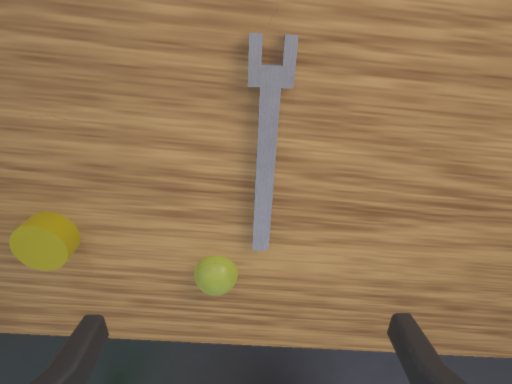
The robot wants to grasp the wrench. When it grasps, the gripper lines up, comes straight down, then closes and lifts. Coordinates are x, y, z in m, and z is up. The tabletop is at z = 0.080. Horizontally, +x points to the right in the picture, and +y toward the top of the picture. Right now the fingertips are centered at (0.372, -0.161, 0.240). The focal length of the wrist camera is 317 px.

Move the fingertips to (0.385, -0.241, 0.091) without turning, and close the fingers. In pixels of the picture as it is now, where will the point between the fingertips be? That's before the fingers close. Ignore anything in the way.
(266, 246)

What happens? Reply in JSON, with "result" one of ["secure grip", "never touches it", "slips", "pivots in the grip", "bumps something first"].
{"result": "never touches it"}

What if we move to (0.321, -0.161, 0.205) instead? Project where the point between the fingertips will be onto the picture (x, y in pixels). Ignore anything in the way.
(132, 258)

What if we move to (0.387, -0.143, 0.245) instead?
(300, 297)

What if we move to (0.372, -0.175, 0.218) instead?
(249, 304)

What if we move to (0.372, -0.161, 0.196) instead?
(249, 244)
